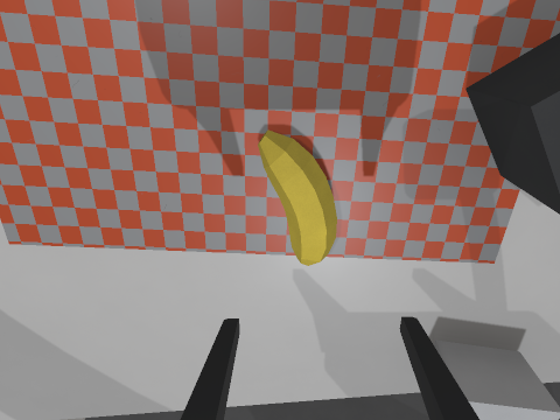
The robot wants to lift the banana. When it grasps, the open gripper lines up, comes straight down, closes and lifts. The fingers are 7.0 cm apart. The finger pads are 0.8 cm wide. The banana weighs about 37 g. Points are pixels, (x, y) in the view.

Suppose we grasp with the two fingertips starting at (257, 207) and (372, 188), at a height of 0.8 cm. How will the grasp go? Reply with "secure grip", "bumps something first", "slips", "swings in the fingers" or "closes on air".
secure grip
